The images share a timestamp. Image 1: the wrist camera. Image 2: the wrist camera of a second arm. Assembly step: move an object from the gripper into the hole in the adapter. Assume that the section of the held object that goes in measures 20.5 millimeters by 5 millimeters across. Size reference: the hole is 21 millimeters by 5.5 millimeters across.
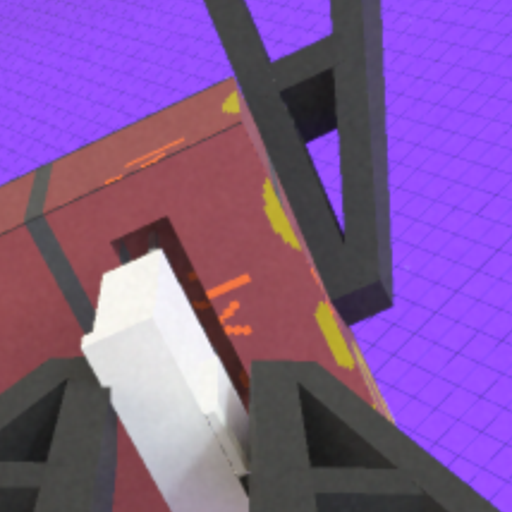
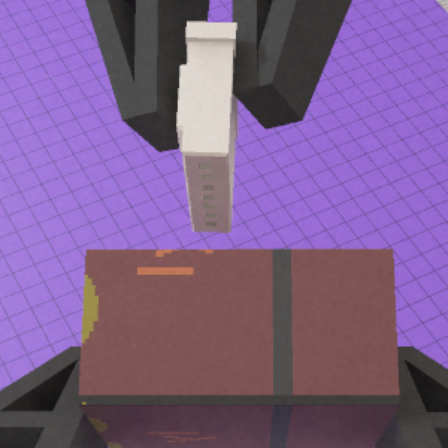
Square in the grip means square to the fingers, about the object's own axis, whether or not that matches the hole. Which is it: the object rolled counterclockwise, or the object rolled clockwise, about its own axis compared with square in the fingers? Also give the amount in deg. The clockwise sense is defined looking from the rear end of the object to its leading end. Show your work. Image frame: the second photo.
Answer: Across its leading end, its midline runs from (187, 196) to (229, 198)
Square in the fingers, that would run from (189, 201) to (227, 193)
So it's rolled about 26° counterclockwise
Final answer: counterclockwise, 26°
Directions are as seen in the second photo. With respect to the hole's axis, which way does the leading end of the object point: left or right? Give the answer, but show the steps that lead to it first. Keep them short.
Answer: Leading end at (208, 197)
10 mm back along its center line: (212, 120)
If it were straight, that would be at (209, 120)
The difference has a component of 3.0 px right
At about 8.39 px/mm, that's 3.0 / 8.39 = 0.4 mm
Its rear end leans asin(0.4 / 10) = 2° that way, so its leading end points left
Final answer: left
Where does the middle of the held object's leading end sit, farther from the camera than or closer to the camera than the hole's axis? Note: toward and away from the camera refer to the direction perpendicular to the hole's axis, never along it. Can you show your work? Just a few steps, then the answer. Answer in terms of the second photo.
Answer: The second photo: leading end at (208, 197), hole at (211, 301)
The first photo: leading end at (188, 368), hole at (190, 330)
Let g be the gap along the axis, d the offset away from the second photo's camera, and s the offset to the right in the second photo
s ≈ -0.5 mm
In the second photo it looks 12.0 mm out along the axis: 0.94 g - 0.34 d = 12.0
In the first photo it looks 3.0 mm out along the axis: 0.38 g + 0.84 d + 0.39 s = 3.0
Solving: g = 12.2 mm, d = -1.7 mm
Final answer: closer
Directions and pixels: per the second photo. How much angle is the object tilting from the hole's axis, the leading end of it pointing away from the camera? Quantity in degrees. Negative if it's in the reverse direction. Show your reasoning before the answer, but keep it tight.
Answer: Leading end at (208, 197)
10 mm back along its center line: (212, 120)
If it were straight, that would be at (209, 120)
The difference has a component of 0.1 px closer to the camera
At about 4.36 px/mm, that's 0.1 / 4.36 = 0.0 mm
Its rear end leans asin(0.0 / 10) = 0° that way
Final answer: 0
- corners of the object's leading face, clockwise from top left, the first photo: (103, 273), (160, 247), (269, 458), (214, 481)
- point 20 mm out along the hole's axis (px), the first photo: (195, 430)
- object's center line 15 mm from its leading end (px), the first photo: (185, 455)
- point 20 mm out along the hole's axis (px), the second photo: (213, 144)
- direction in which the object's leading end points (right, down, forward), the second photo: [-0.04, 0.96, -0.26]
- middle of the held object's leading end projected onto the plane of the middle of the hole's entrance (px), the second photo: (207, 295)
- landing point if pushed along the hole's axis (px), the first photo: (186, 312)
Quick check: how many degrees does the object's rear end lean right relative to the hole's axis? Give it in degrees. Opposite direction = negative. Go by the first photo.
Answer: -2
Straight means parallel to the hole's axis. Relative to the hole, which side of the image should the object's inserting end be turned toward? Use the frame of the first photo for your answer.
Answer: Left
